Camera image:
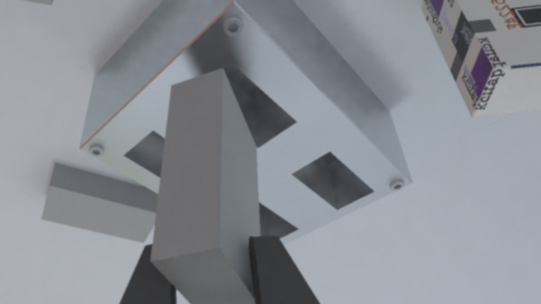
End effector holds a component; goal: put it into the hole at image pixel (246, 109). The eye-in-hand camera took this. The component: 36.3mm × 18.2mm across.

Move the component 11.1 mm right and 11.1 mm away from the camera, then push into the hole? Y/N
No. Twist the component 23.3° counterclockwise, as seen from its tail end. Then make that move, and slide it straight in.
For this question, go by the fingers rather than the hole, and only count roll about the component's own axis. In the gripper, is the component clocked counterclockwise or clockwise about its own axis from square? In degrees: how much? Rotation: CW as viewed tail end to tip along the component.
19.3° counterclockwise
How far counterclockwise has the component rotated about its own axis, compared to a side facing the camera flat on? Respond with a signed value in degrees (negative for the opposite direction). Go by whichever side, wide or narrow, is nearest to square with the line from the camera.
22.2
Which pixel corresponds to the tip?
[216, 117]
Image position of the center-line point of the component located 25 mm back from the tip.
[215, 169]
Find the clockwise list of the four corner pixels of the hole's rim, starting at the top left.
[192, 97], [232, 63], [297, 122], [257, 148]
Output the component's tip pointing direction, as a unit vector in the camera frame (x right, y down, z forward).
[0.04, -0.82, 0.57]
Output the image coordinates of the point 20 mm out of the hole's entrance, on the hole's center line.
[248, 146]
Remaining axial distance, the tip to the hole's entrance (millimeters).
16.0 mm
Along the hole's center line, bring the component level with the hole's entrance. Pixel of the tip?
[216, 88]
